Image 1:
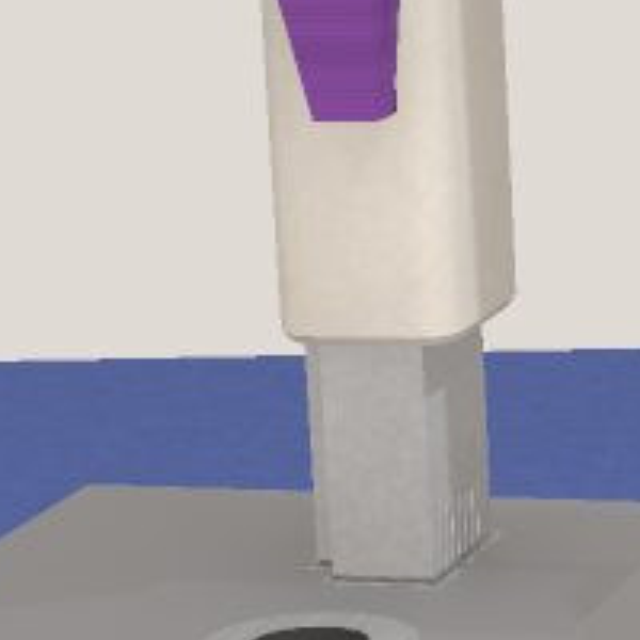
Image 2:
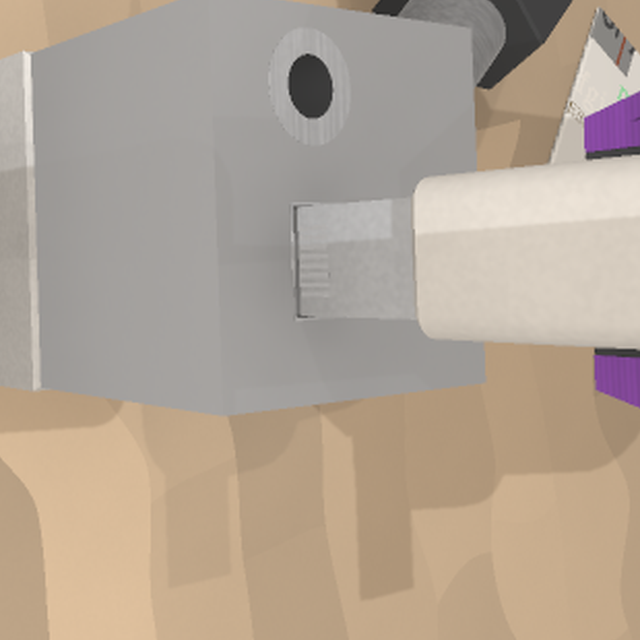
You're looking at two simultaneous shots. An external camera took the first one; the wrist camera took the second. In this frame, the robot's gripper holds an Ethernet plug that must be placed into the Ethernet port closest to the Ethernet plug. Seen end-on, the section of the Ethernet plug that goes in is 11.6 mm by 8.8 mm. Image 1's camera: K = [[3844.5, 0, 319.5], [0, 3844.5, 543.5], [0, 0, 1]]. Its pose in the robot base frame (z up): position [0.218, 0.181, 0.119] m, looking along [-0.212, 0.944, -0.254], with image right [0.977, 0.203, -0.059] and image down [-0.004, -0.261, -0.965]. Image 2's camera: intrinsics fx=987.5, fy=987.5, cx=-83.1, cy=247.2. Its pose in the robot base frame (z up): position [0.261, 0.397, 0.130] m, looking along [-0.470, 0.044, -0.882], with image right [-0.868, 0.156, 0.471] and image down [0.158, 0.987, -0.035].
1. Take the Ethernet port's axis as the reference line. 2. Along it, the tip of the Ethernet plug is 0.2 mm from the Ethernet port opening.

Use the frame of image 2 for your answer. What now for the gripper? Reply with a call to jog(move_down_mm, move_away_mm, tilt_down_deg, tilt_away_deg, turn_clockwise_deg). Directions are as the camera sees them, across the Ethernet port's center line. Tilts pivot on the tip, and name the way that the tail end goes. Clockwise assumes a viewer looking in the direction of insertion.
jog(0.0, 0.0, 0, 0, 0)
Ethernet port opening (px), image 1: (414,557)
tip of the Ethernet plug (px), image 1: (413,555)
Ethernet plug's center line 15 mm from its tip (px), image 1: (401,321)
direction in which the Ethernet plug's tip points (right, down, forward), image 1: [0.06, 0.97, 0.25]
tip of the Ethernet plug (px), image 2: (318,260)
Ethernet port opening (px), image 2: (317,261)
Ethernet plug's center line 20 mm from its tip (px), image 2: (501,255)
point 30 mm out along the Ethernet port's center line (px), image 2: (620,252)
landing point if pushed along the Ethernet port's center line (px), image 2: (317,261)
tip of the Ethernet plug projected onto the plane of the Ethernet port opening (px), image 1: (414,557)
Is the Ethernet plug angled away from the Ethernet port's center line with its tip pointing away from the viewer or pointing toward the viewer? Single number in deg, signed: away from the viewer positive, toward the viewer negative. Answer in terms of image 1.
0
